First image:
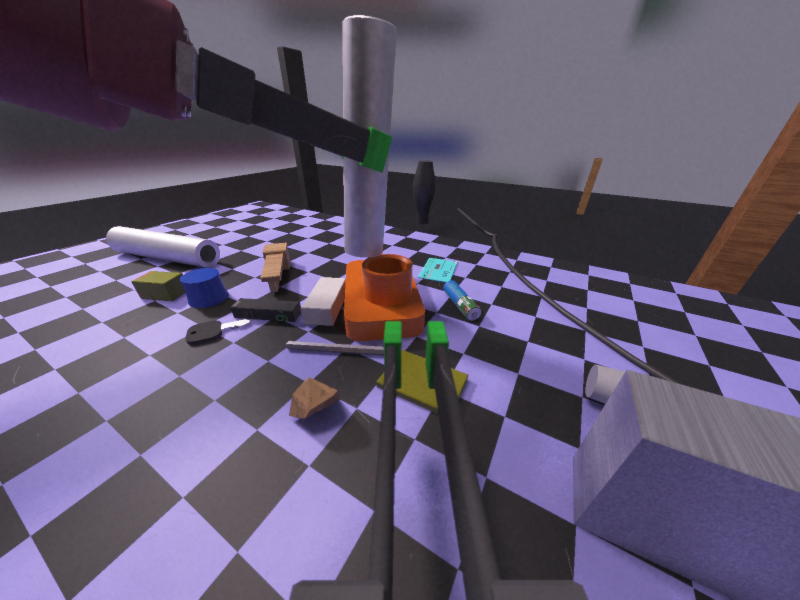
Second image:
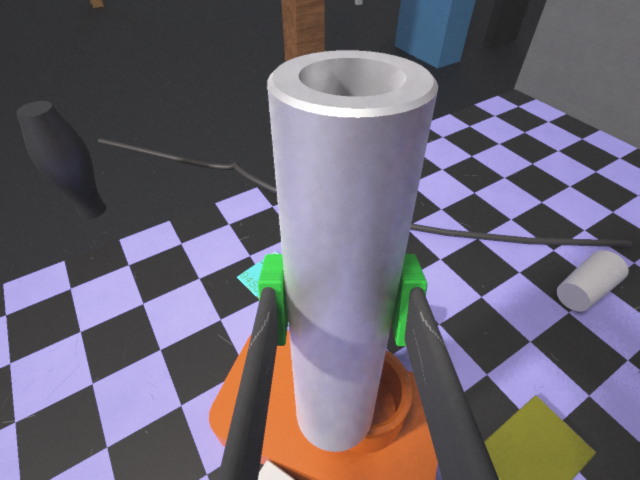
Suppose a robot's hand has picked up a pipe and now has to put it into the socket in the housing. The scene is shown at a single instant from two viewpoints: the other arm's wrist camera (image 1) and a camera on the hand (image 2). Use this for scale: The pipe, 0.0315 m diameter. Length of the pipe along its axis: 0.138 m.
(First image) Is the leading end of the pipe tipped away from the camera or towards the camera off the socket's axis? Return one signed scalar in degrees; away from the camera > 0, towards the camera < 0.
-2
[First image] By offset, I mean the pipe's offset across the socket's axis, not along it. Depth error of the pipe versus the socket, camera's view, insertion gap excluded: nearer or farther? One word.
farther
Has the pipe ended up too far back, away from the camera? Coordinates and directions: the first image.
Yes
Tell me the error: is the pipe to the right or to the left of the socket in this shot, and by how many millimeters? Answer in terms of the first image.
To the left, 19 millimeters
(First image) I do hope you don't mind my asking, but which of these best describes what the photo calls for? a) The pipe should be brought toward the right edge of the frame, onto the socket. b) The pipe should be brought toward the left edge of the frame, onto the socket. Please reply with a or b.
a
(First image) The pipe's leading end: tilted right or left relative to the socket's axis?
Left
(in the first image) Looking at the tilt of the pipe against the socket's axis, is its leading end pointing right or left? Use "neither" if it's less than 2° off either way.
Left
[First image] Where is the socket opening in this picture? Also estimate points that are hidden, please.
(387, 263)
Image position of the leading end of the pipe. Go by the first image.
(363, 250)
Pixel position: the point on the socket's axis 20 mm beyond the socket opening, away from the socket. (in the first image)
(387, 240)
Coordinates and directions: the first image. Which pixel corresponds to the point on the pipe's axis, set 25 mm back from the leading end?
(364, 219)
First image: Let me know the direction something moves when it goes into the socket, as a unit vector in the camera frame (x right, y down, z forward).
[-0.01, 0.84, 0.54]
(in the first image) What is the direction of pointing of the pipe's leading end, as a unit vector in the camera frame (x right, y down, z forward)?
[-0.09, 0.86, 0.51]
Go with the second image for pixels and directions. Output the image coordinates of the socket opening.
(366, 385)
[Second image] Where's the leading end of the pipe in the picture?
(334, 410)
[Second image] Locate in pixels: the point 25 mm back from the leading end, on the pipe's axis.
(336, 380)
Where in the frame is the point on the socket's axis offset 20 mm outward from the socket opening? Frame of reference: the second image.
(370, 365)
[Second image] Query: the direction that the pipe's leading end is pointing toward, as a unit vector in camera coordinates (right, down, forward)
[0.00, 0.75, 0.66]
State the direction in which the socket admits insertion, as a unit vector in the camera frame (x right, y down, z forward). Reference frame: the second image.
[0.00, 0.69, 0.72]
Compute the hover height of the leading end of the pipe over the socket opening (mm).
9 mm
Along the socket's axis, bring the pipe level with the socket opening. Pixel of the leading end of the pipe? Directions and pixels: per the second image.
(334, 417)
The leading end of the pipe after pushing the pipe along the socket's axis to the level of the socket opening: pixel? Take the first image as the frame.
(364, 259)
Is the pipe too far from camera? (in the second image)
No
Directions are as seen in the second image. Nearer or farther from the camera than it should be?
nearer
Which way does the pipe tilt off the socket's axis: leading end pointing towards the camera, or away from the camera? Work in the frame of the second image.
Towards
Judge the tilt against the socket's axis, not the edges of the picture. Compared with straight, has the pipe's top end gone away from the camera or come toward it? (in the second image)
Away
